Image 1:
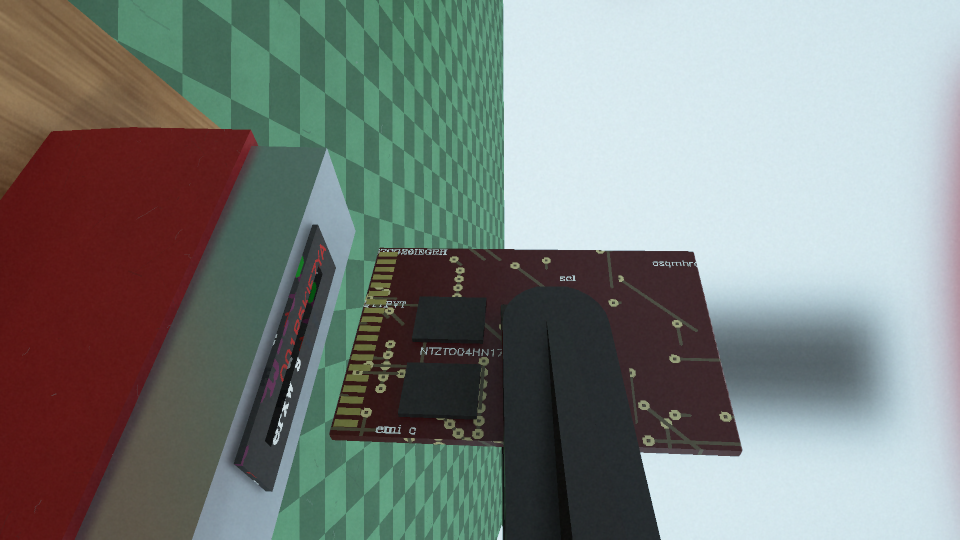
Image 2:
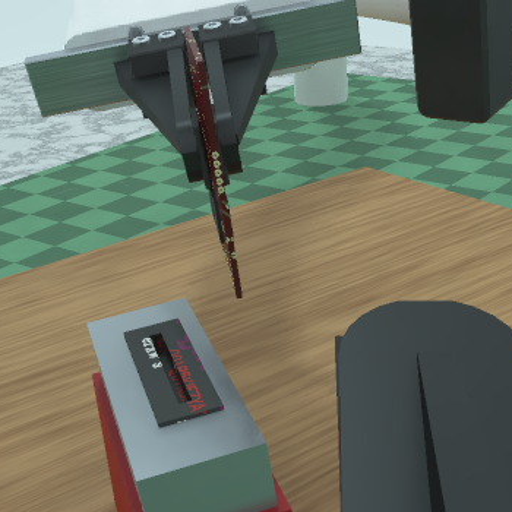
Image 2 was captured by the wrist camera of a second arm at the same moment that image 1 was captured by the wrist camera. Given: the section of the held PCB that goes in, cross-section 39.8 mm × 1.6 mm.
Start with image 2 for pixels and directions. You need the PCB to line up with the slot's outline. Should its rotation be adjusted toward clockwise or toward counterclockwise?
It should be adjusted toward counterclockwise.

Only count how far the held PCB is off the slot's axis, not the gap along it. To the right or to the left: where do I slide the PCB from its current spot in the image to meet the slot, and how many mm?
To the left, 21.8 mm

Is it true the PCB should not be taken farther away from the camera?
Yes

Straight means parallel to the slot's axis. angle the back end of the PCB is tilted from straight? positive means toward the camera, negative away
+2°

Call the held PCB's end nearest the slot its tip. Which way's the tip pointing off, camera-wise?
Away from the camera.

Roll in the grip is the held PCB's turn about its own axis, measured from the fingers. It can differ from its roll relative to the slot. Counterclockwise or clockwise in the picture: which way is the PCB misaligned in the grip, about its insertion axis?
counterclockwise
